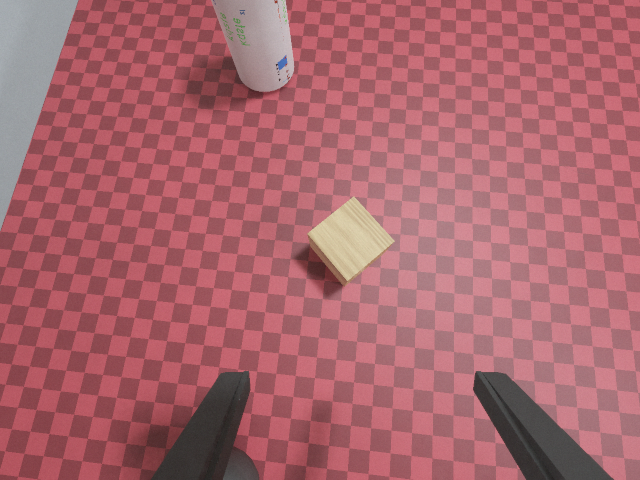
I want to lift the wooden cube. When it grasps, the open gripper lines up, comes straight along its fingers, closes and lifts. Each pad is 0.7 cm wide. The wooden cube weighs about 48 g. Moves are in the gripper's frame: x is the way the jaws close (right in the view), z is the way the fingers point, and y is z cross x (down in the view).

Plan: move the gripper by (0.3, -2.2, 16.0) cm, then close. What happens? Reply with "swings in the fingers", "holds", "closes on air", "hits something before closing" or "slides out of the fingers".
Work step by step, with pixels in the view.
Open fingertips: (299, 209) and (389, 208)
Their height above the table: 2.7 cm
Way in: clear.
The fingers overlap it by 2.1 cm from their tips.
They meet a corner or a slope.
That's too steep for friction to hold.
Answer: slides out of the fingers

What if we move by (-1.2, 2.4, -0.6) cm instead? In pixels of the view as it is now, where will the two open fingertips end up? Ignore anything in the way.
(214, 454) and (433, 456)

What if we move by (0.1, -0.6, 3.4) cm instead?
(270, 307) and (440, 306)

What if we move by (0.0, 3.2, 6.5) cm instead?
(282, 343) and (412, 343)

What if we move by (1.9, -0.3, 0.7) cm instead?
(310, 357) and (522, 357)
